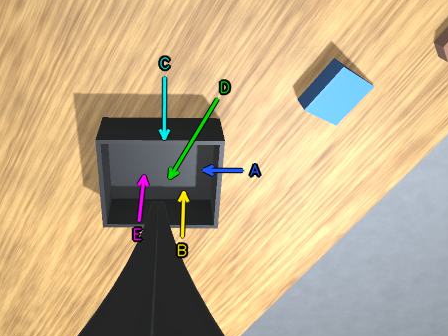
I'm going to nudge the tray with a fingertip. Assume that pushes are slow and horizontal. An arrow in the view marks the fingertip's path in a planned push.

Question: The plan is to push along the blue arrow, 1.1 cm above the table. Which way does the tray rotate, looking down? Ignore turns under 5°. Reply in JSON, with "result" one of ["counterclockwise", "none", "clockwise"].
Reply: {"result": "none"}
